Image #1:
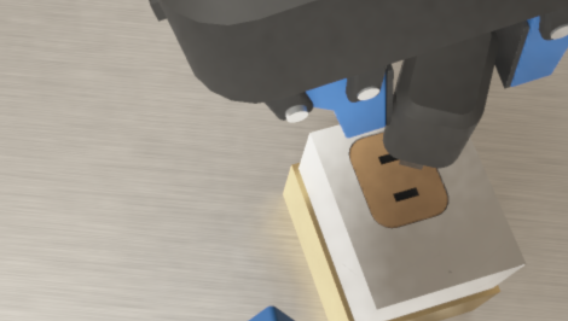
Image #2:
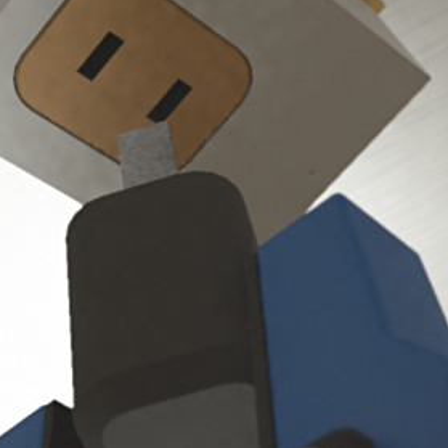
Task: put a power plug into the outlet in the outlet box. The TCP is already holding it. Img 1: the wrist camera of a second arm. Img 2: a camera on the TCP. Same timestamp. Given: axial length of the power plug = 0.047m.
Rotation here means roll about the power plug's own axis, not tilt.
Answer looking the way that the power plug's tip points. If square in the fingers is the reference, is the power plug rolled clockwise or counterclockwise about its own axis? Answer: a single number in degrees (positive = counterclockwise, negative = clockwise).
-31
